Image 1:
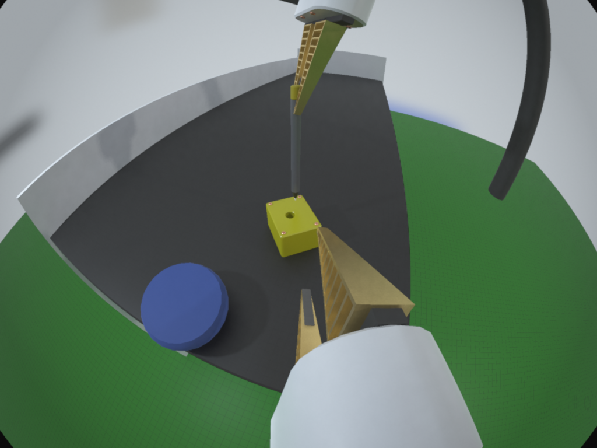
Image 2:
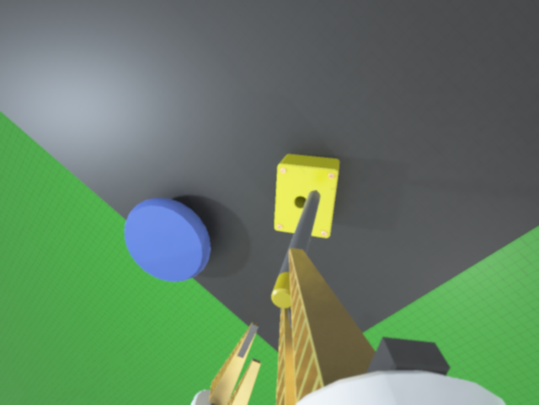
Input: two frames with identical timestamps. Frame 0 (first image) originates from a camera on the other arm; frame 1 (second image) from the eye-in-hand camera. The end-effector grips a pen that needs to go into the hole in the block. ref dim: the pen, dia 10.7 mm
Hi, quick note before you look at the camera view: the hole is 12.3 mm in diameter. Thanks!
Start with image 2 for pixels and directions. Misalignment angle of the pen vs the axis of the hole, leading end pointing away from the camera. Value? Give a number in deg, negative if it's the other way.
0
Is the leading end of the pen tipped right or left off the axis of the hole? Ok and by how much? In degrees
0 degrees
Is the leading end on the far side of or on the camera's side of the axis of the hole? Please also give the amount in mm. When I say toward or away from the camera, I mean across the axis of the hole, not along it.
camera's side, 19 mm
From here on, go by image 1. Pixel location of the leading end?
(295, 200)
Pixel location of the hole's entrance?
(290, 214)
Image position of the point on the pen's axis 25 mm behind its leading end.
(295, 184)
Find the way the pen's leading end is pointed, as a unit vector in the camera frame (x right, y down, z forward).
[-0.01, 0.72, 0.70]
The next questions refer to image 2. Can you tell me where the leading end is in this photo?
(316, 190)
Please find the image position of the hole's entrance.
(300, 202)
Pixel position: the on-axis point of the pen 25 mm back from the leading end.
(313, 200)
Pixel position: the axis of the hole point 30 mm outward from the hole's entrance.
(295, 215)
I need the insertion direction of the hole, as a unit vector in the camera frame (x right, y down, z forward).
[0.24, -0.37, 0.90]
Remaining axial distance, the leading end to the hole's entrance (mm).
7 mm
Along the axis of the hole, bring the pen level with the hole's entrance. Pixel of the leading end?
(317, 187)
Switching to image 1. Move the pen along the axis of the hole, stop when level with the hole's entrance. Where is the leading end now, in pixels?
(295, 204)
